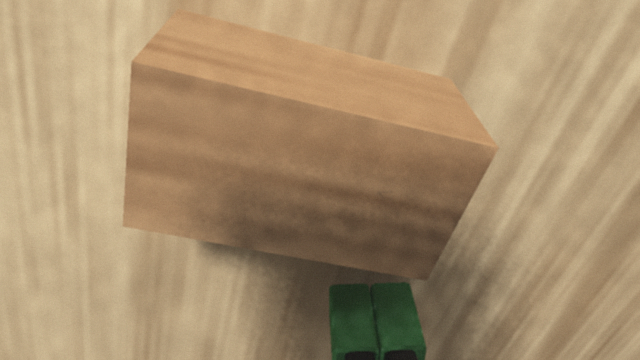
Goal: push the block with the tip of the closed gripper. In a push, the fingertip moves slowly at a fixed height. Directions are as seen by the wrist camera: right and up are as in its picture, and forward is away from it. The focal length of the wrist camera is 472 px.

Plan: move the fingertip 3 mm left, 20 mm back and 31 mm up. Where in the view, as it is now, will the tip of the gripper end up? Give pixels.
(359, 119)

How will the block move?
It slides, and turns counterclockwise by about 35° (seen from above).
